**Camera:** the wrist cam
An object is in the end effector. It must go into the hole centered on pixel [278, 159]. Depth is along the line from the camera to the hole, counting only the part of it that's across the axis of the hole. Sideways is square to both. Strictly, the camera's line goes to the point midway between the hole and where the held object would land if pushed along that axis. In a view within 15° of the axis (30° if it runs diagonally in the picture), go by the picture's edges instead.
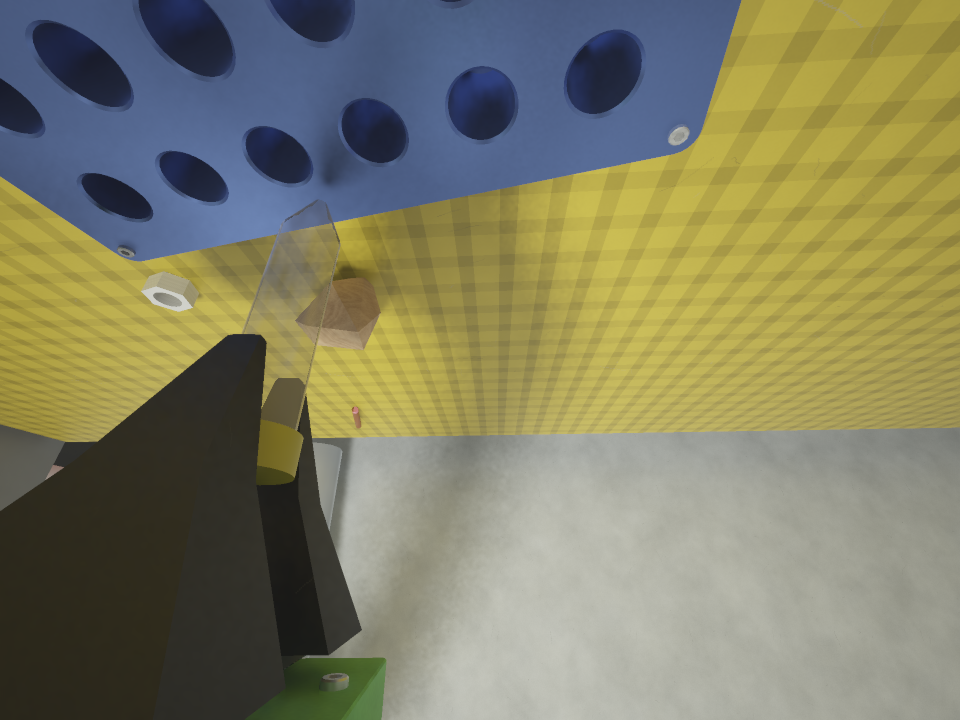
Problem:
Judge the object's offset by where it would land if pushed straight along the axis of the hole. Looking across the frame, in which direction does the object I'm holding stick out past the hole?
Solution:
To the right.

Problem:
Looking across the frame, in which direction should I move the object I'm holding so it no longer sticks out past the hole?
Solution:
To the left.

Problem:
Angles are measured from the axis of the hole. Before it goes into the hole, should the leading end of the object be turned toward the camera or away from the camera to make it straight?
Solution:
toward

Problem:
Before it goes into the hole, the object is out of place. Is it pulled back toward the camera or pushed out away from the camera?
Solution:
Pushed out
